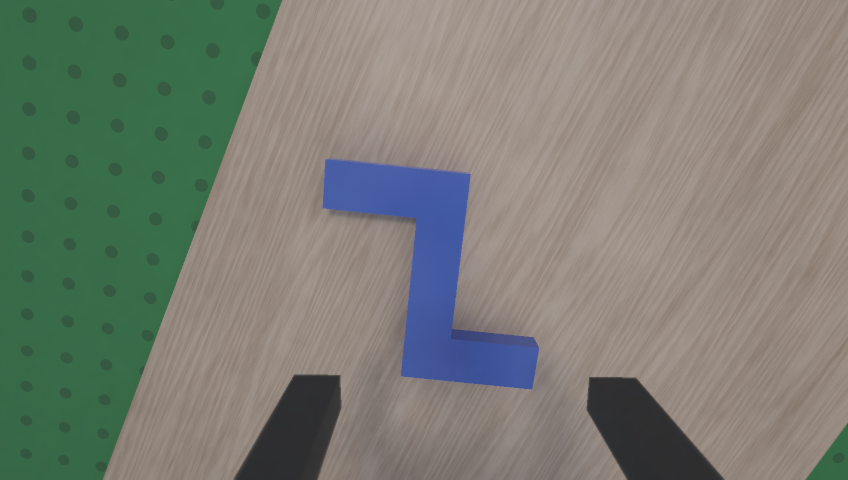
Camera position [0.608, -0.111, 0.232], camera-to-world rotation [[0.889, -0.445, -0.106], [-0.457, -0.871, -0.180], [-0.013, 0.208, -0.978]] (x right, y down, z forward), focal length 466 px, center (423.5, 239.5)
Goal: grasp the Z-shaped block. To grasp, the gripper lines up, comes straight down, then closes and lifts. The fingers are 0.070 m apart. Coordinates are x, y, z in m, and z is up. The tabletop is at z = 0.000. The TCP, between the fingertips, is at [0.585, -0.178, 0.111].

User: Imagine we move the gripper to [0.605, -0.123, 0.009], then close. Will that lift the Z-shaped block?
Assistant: No

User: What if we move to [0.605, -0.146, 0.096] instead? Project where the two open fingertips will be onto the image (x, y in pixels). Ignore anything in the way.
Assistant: [358, 249] and [593, 250]

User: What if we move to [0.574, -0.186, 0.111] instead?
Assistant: [323, 428] and [565, 430]
